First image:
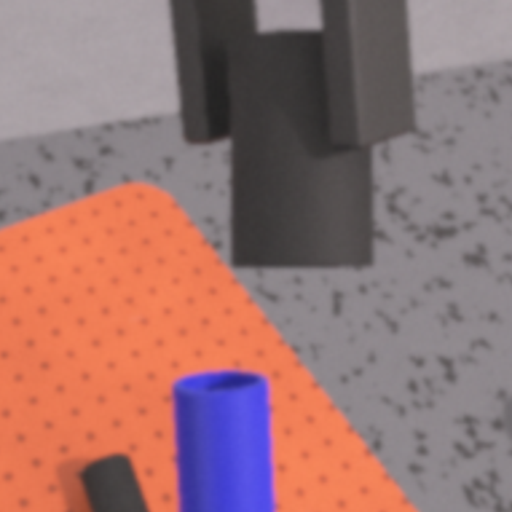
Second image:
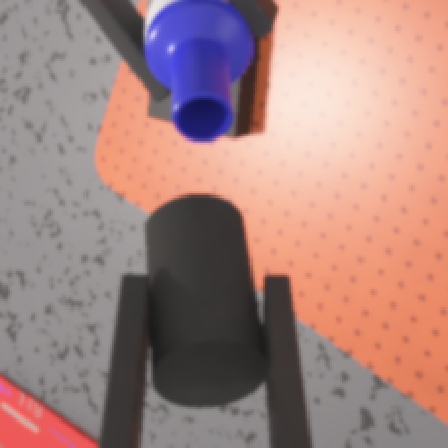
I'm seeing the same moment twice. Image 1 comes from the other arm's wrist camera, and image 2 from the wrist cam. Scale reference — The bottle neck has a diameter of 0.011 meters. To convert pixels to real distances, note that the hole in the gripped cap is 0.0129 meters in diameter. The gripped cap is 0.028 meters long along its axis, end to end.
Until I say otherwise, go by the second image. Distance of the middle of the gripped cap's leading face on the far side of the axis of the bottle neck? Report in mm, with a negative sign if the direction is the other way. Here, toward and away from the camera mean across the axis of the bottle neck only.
14.6

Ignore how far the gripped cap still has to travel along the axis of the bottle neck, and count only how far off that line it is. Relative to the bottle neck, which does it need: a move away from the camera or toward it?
toward

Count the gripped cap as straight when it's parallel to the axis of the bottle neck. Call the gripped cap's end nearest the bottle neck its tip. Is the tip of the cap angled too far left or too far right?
Too far left

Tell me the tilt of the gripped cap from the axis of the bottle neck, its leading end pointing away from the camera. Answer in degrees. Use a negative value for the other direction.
-8

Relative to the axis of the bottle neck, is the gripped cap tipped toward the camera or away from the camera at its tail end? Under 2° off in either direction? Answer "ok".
Away
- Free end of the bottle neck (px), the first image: (219, 380)
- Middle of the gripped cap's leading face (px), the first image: (302, 267)
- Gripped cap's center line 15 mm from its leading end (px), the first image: (301, 144)
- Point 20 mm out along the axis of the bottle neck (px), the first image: (210, 205)
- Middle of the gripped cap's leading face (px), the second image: (194, 226)
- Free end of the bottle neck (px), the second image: (203, 118)
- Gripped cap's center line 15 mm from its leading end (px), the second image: (202, 301)
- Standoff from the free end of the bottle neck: 11.0 mm
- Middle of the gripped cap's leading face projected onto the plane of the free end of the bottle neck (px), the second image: (193, 184)
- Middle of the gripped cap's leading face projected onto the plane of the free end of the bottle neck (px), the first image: (306, 356)
